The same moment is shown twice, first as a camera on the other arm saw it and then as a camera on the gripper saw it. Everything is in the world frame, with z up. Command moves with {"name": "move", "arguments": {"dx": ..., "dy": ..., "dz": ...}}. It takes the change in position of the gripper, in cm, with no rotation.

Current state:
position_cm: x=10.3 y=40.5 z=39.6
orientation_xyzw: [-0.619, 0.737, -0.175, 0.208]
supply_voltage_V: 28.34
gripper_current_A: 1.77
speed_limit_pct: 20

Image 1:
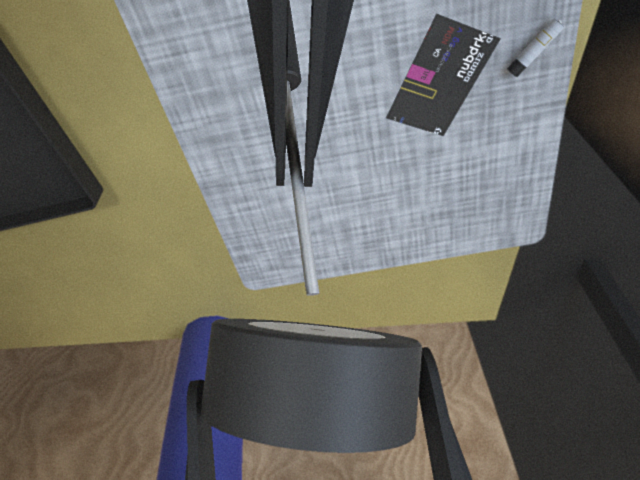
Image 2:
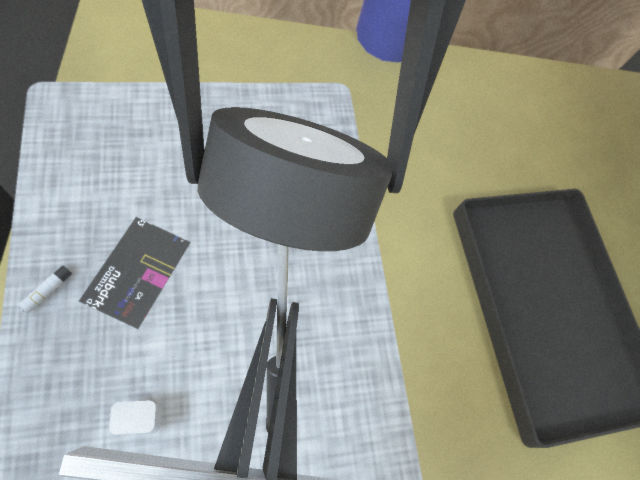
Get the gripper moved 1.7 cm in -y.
{"name": "move", "arguments": {"dx": 0.0, "dy": -1.7, "dz": 0.0}}
